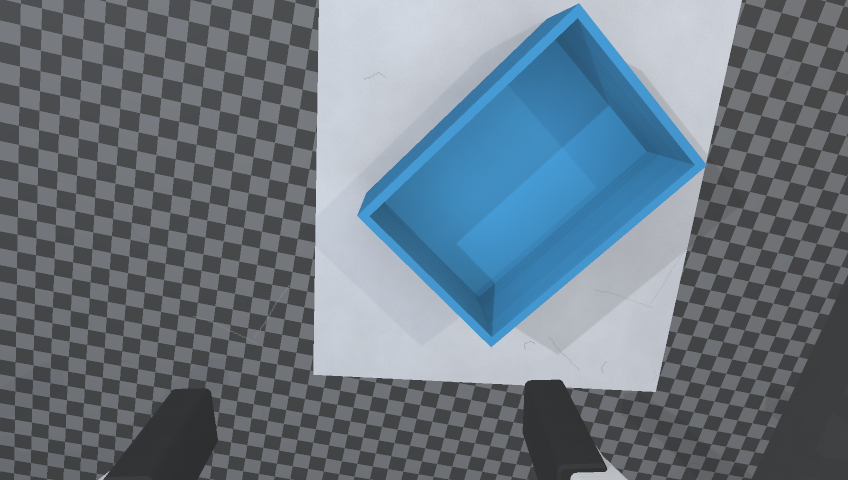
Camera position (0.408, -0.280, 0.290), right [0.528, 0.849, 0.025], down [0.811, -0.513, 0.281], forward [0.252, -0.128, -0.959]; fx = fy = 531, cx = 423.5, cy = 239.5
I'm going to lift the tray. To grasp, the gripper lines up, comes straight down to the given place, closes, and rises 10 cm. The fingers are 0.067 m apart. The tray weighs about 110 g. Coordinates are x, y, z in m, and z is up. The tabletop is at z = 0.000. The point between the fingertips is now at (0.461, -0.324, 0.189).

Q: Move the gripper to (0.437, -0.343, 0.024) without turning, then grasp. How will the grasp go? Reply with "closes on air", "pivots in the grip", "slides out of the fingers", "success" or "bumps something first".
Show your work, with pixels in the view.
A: Open fingertips: (269, 205) and (401, 202)
Their height above the table: 0.024 m
Way in: clear.
The fingers overlap it by 0.030 m from their tips.
Width at the pads: 0.011 m
Once gripped, the pads press on it about 20° from head-on.
Weight: about 110 g
Center of mass: (517, 178), 0.075 m horizontally from the middle of where it's gripped
The pads can hold that.
Answer: success

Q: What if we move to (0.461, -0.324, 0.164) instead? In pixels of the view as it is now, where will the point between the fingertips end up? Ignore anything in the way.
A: (376, 356)

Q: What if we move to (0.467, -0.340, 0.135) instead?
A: (351, 348)

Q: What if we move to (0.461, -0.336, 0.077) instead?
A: (365, 268)

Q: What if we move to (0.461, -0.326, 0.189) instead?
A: (364, 415)

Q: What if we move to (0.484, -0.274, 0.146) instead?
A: (565, 301)

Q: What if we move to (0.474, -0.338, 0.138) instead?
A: (367, 369)

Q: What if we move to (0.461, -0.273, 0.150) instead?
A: (534, 242)
